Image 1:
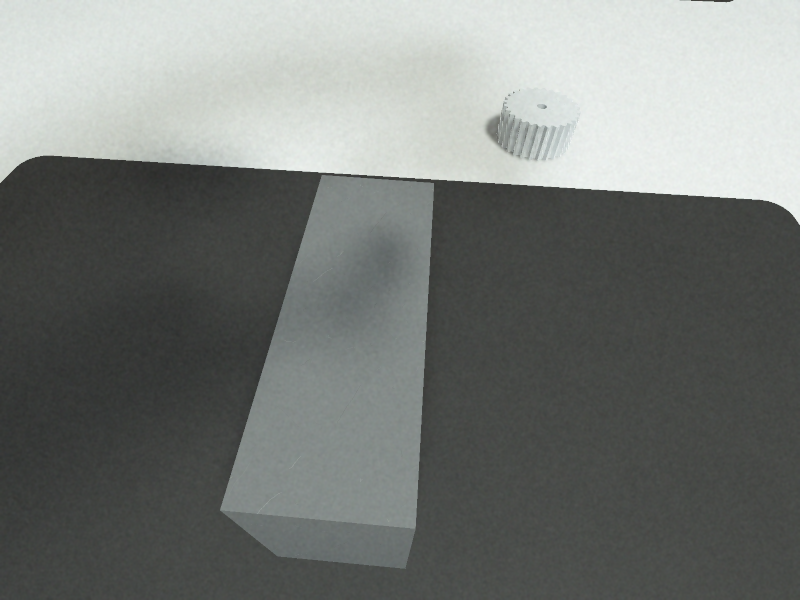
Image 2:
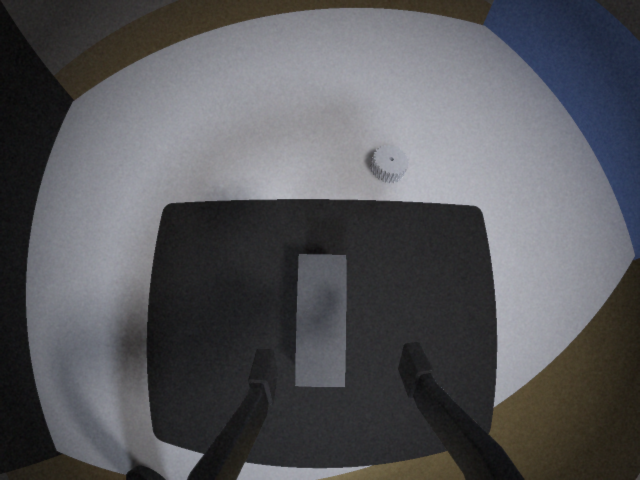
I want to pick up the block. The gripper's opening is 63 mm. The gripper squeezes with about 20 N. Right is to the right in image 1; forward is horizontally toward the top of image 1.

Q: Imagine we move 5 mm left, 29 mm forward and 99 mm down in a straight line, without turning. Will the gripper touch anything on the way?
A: No
